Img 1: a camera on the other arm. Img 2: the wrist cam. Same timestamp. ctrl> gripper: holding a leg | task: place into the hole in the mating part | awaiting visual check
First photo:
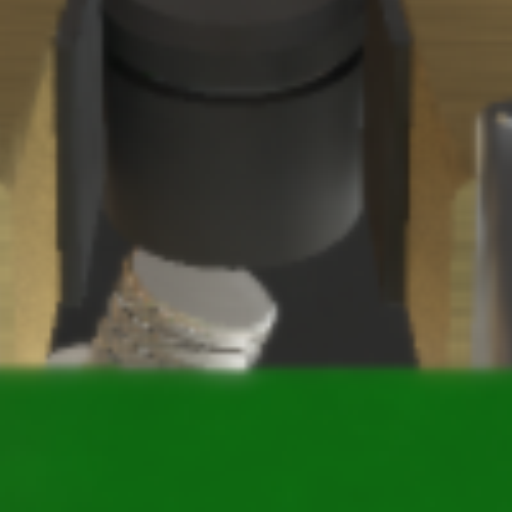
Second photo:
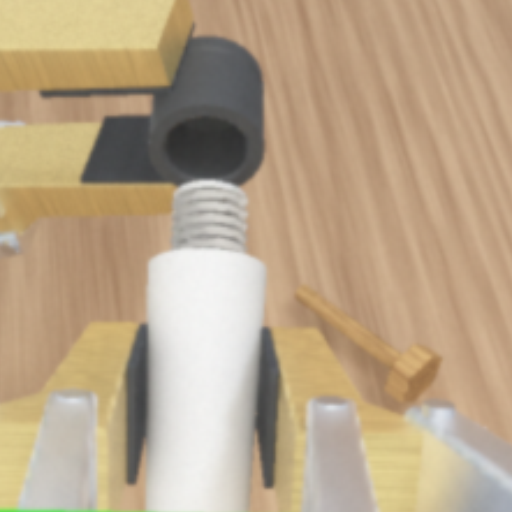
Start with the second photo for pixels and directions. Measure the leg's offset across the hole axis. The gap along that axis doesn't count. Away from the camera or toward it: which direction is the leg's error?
Away from the camera.
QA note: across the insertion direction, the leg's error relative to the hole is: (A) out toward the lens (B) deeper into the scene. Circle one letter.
B
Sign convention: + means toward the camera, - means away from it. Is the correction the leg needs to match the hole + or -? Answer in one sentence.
The correction is +.
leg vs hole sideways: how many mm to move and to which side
1.1 mm, left
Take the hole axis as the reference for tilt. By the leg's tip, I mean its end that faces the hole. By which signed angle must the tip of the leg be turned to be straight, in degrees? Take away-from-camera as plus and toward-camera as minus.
+21°
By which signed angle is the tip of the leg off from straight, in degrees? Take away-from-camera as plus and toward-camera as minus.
-21°
